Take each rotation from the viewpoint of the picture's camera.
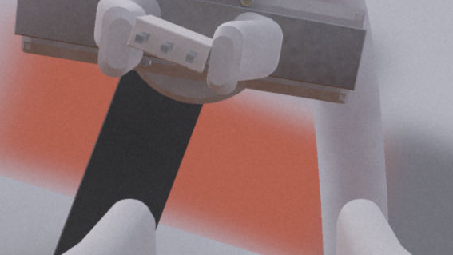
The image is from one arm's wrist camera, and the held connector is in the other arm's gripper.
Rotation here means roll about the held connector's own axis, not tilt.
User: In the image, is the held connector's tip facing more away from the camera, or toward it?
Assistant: toward

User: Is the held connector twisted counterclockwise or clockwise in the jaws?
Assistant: clockwise

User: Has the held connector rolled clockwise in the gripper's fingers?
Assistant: yes
